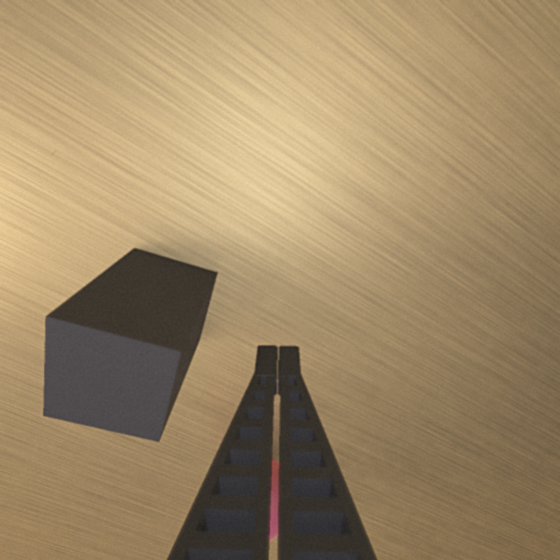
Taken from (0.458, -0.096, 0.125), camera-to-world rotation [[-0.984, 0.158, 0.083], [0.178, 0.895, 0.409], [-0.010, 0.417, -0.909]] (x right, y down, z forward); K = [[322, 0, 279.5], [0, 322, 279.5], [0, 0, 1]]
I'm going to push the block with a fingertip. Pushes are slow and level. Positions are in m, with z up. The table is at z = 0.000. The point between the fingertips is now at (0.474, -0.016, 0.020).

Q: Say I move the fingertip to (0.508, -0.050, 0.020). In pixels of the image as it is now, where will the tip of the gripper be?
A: (171, 292)

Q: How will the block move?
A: It slides, and turns counterclockwise by about 40° (seen from above).
